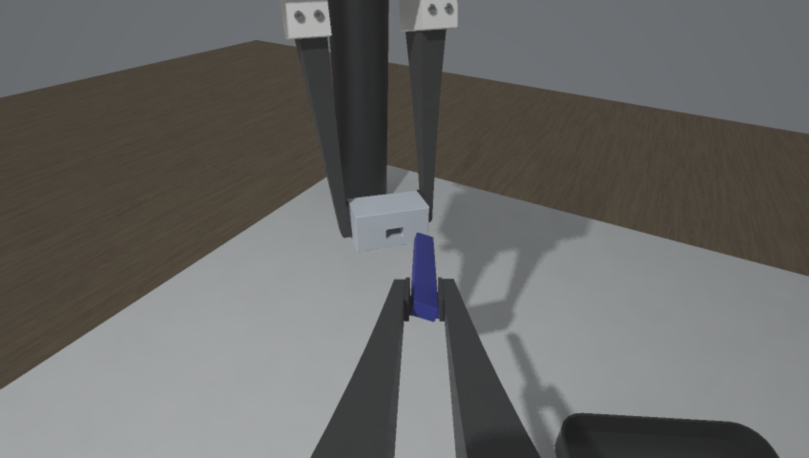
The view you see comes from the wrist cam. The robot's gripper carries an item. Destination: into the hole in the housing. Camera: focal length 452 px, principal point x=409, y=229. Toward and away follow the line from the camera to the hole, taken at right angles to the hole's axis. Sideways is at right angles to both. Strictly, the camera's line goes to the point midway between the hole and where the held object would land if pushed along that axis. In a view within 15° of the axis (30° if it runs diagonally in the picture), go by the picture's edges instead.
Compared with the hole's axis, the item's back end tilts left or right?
Left

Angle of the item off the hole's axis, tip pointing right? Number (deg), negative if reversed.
10.3

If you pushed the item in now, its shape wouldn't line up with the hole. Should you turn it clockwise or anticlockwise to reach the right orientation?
Turn it anticlockwise.

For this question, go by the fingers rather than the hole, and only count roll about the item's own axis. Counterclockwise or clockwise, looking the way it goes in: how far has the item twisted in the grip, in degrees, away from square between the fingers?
clockwise, 18.6 degrees

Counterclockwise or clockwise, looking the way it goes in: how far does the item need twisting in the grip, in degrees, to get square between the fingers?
counterclockwise, 18.6 degrees

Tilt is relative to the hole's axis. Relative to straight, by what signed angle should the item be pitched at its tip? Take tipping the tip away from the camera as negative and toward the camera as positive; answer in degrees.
+22.0°

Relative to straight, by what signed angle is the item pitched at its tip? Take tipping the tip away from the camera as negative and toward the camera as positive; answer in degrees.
-22.0°
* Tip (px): x=423, y=239
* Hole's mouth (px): x=394, y=233
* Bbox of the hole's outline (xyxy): [386, 227, 403, 239]
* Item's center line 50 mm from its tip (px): x=423, y=276
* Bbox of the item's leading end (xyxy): [413, 231, 433, 246]
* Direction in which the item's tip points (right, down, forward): [0.03, -0.28, 0.96]
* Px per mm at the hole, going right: 1.9
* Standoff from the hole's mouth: 14 mm
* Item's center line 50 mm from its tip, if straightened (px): x=463, y=299
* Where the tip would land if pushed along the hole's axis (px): x=414, y=226
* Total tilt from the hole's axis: 24.2°
